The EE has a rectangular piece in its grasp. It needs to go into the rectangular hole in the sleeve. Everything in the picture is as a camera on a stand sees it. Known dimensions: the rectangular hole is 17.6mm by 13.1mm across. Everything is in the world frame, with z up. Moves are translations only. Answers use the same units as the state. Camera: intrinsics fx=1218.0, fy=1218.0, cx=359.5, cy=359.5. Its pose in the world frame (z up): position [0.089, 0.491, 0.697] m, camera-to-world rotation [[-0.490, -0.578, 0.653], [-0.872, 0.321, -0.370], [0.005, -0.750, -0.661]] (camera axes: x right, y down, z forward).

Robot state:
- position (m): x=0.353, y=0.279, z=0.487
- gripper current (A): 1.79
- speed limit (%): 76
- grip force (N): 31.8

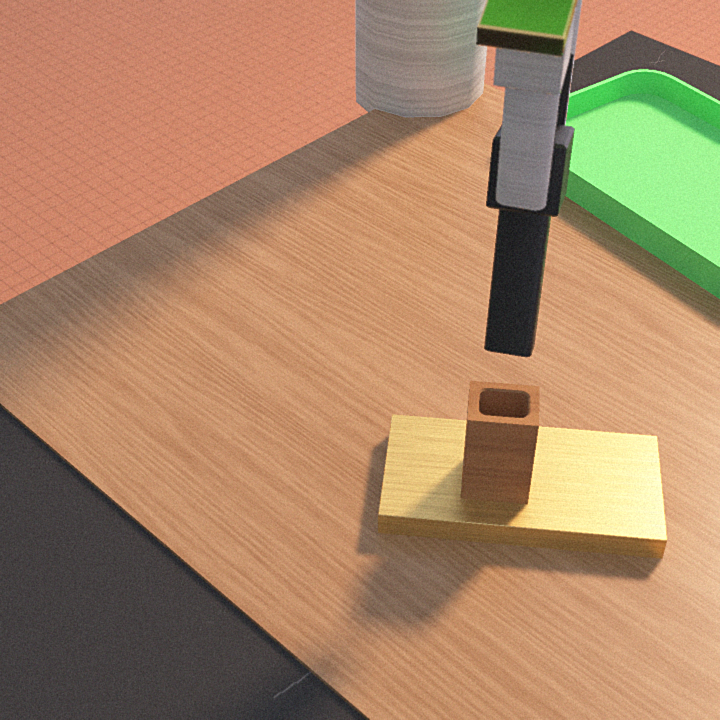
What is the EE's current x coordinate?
0.353 m
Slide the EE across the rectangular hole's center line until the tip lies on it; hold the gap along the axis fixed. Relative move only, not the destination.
x=0.000, y=0.000, z=0.000
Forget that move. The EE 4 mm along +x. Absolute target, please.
x=0.357, y=0.279, z=0.487
